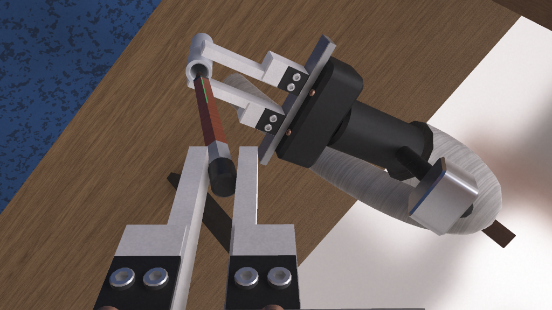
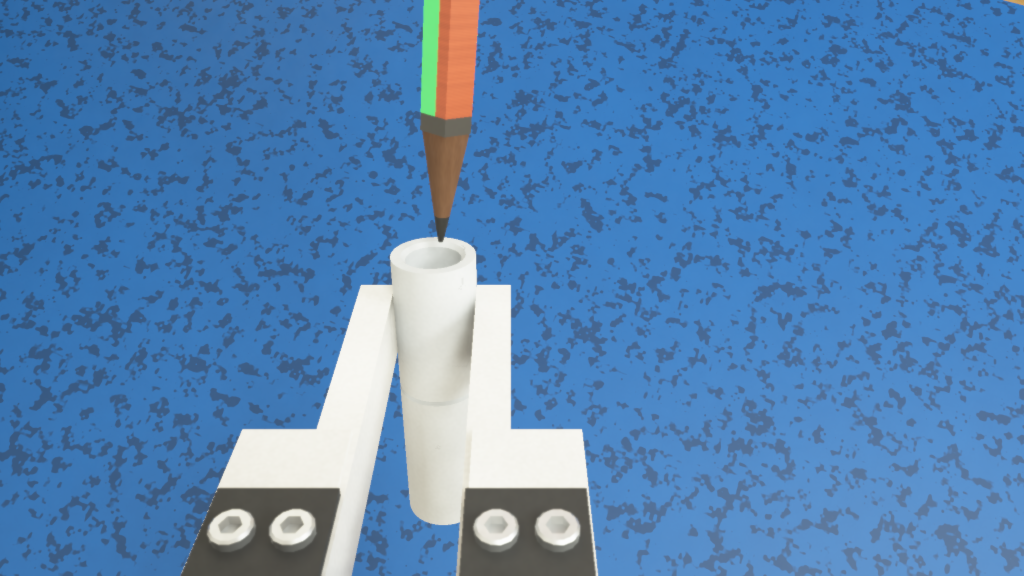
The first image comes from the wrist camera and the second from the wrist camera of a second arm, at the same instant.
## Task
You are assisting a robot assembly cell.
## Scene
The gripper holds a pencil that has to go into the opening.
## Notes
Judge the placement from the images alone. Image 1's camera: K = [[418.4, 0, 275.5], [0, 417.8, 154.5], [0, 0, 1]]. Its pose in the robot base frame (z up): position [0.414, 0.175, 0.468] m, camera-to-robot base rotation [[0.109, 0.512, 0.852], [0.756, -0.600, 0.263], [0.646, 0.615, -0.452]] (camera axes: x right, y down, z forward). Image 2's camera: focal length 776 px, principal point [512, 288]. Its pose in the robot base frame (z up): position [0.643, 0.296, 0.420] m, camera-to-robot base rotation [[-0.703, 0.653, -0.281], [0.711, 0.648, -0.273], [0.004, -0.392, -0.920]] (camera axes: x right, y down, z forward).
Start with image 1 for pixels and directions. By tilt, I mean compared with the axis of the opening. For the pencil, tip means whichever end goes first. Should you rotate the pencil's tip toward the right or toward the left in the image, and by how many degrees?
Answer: Toward the right, 6°
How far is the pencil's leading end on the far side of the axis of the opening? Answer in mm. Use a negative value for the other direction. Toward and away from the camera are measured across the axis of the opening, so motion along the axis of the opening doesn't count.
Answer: -2
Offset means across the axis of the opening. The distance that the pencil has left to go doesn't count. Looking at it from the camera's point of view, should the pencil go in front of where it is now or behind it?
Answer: behind
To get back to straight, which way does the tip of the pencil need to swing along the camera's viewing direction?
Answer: Toward the camera
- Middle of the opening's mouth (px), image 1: [198, 72]
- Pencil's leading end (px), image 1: [198, 71]
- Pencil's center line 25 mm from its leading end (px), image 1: [201, 84]
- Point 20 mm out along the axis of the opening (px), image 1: [197, 84]
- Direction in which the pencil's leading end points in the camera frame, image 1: [-0.23, -0.47, 0.85]
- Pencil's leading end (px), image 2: [440, 241]
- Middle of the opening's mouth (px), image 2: [433, 254]
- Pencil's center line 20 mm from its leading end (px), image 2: [445, 144]
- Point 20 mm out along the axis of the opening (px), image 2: [427, 155]
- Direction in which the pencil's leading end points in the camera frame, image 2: [-0.09, 0.84, 0.53]
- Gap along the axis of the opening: 3 mm
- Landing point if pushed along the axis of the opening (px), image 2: [441, 253]
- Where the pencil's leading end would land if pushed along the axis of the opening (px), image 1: [198, 69]
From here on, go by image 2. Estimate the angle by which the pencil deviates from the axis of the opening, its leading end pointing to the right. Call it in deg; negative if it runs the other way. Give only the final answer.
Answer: -5
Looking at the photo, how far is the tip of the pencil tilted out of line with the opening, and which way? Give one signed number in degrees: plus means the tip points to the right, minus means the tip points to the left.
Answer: -5°
